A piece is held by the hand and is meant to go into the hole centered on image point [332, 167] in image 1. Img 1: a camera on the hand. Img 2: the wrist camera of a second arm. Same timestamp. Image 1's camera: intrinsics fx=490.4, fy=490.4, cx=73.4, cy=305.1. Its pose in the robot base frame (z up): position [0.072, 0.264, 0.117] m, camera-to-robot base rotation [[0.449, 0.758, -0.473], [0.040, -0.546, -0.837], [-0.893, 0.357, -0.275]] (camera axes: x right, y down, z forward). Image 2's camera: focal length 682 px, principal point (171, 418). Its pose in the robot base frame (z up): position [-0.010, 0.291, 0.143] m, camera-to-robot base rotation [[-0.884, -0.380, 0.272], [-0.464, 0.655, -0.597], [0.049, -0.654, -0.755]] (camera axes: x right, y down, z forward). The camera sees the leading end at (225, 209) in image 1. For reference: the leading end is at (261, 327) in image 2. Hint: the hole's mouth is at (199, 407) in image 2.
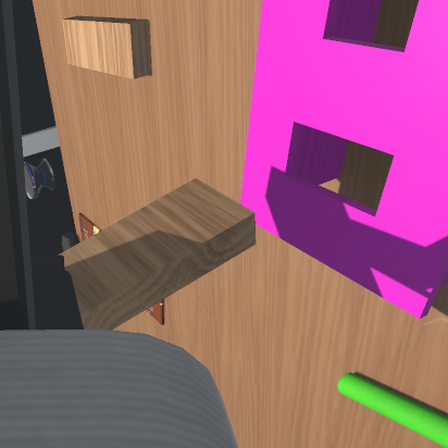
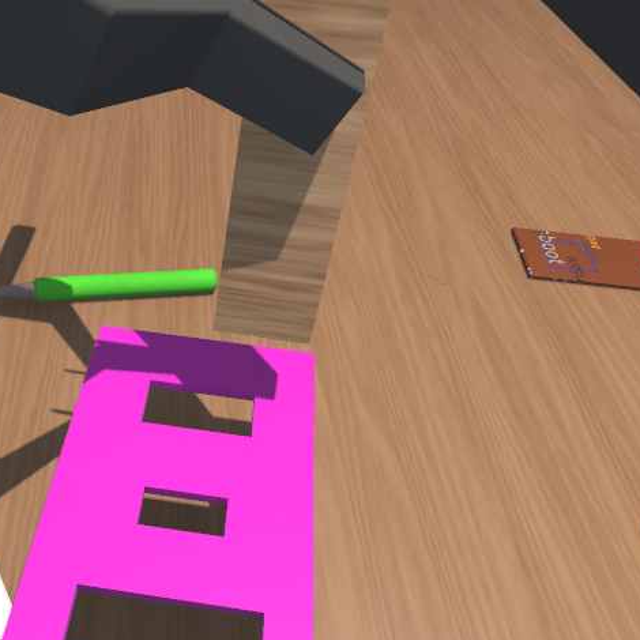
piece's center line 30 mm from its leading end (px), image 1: (112, 274)
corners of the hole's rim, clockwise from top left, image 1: (293, 121), (394, 155), (375, 217), (284, 176)
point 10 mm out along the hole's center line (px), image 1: (295, 180)
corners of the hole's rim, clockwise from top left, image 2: (150, 379), (255, 394), (251, 437), (140, 421)
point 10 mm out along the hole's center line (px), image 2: (203, 376)
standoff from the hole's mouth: 18.1 mm
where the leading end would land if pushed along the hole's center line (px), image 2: (250, 386)
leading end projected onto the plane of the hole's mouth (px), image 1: (287, 186)
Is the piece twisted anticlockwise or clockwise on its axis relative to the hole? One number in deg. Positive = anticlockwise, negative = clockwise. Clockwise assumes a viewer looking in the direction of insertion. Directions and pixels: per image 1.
-1
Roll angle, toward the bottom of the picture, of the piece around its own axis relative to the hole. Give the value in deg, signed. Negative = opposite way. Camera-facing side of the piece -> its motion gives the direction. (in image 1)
+1
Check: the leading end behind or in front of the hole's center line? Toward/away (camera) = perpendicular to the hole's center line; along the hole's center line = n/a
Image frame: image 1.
behind
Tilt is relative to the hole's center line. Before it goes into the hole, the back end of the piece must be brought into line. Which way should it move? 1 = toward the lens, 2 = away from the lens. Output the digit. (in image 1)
1
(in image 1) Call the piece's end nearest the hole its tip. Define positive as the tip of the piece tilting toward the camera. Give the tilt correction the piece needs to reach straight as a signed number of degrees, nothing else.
-7
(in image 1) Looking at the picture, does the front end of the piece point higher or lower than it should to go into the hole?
higher
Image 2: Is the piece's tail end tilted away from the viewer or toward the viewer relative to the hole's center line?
away
